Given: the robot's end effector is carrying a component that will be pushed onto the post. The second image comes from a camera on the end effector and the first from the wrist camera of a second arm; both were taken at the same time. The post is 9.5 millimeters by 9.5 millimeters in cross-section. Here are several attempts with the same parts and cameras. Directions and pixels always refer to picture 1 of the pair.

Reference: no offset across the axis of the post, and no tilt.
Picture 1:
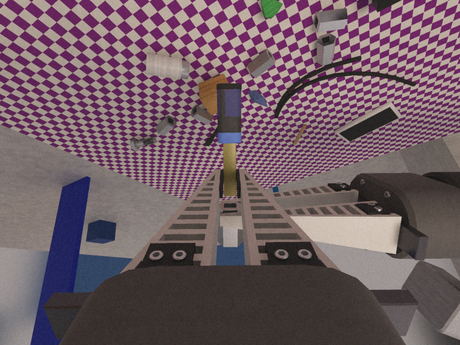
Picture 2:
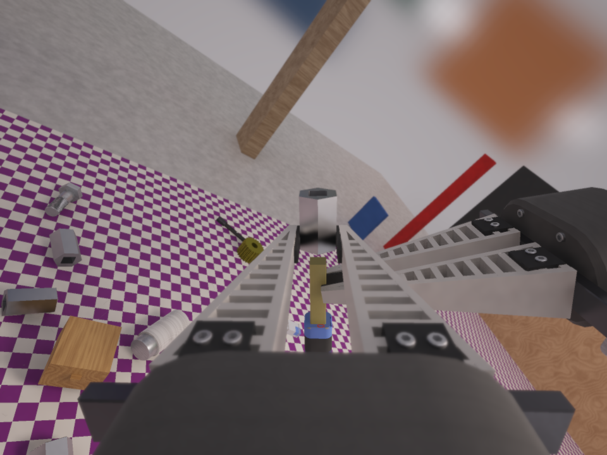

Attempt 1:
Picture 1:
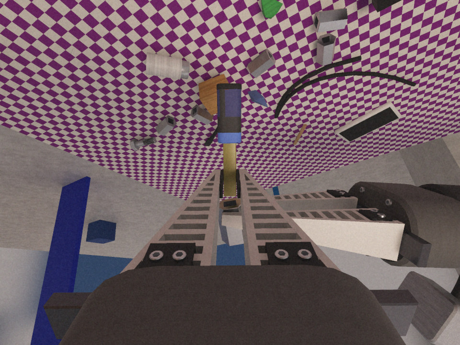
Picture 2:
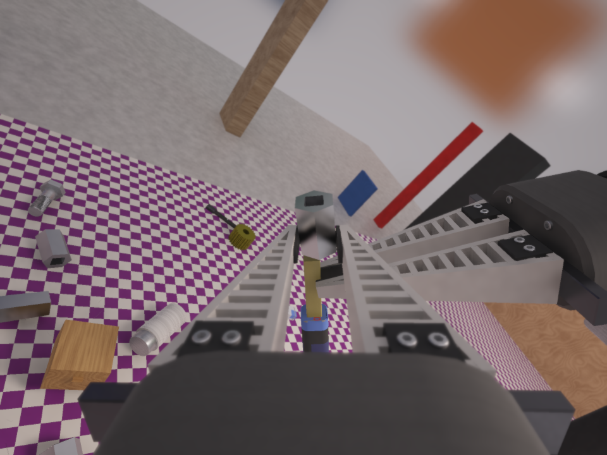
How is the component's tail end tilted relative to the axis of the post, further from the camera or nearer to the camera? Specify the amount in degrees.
Further, 4 deg

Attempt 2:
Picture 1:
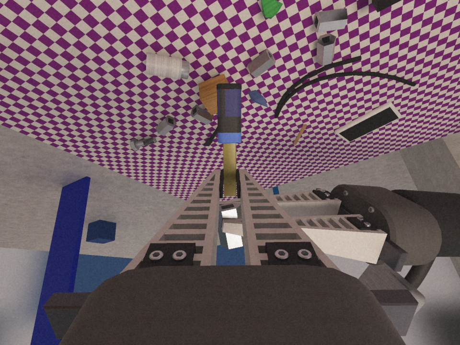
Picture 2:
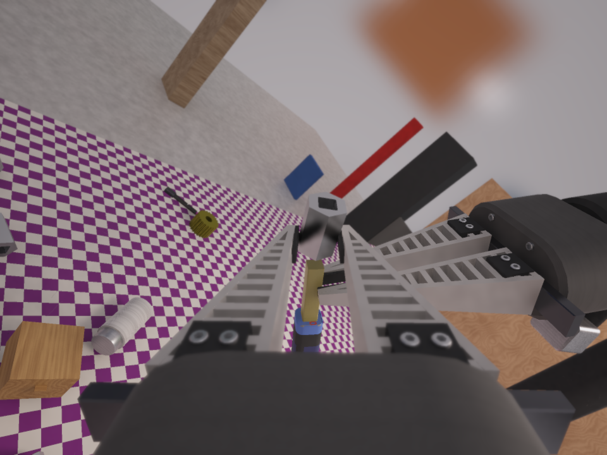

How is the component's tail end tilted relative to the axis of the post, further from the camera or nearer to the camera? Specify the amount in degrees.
Nearer, 5 deg

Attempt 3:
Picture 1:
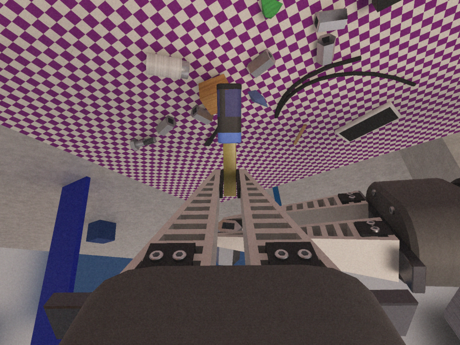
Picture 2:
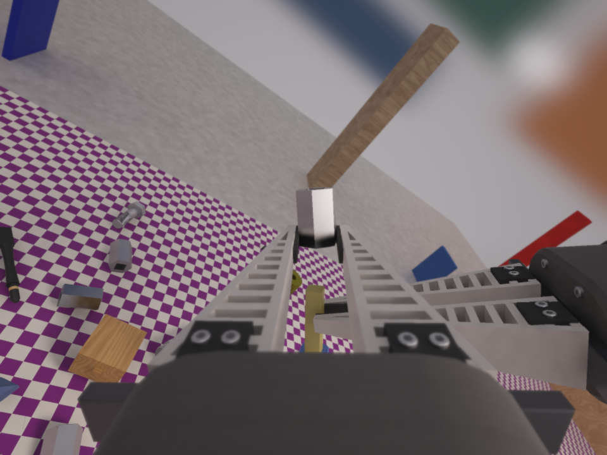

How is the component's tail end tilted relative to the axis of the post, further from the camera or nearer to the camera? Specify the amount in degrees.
Further, 5 deg

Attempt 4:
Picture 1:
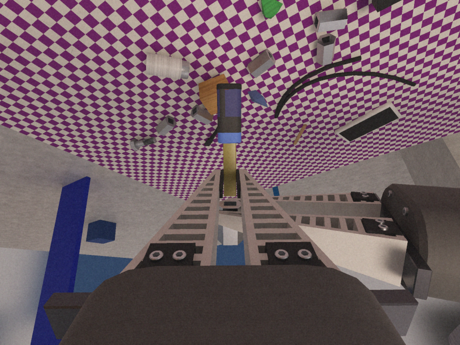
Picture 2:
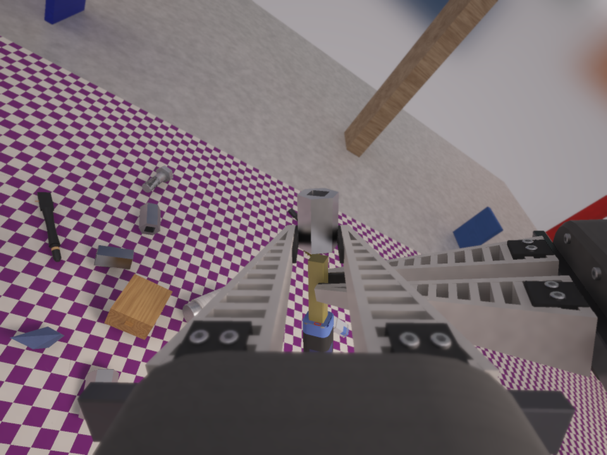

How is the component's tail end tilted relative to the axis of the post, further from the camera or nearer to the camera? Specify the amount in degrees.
0 deg

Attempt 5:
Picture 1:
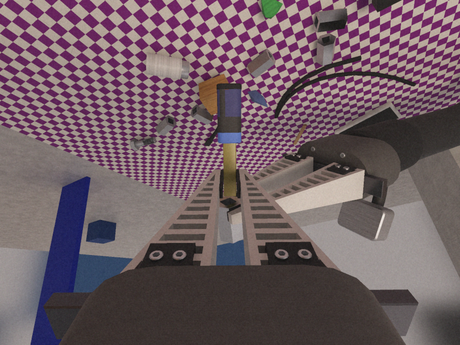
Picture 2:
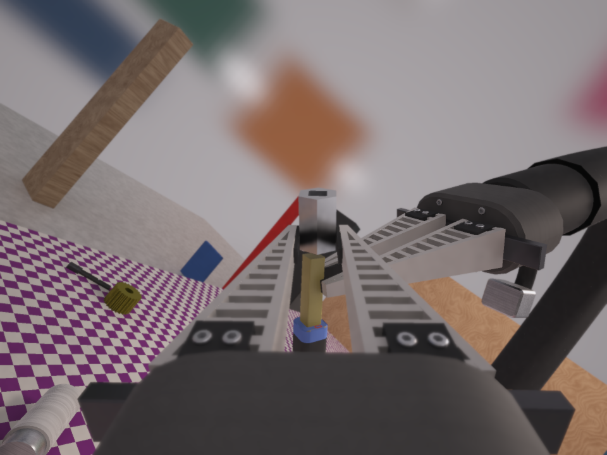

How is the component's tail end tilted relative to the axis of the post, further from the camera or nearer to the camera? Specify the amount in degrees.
Further, 7 deg
